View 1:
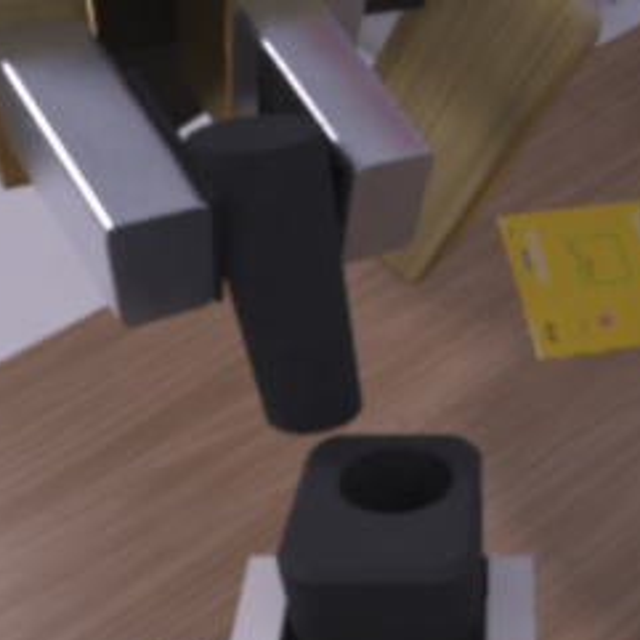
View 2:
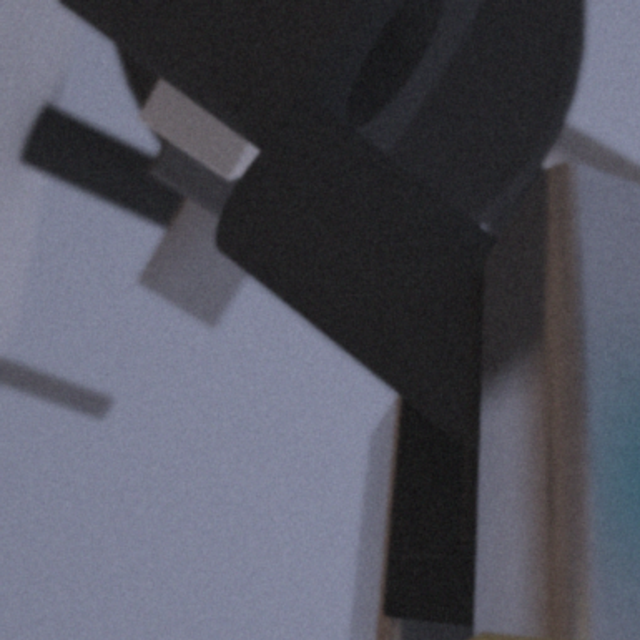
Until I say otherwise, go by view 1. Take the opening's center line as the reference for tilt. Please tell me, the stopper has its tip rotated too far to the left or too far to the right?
Too far to the right.

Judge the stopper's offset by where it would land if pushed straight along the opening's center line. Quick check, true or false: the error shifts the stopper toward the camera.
False

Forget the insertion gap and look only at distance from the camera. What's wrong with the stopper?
Too far from the camera.

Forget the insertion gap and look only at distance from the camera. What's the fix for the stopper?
Move it toward the camera.

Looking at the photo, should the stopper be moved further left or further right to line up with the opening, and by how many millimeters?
Further right, 11.2 mm

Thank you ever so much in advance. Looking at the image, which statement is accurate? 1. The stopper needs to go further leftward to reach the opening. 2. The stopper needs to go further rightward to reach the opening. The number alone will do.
2
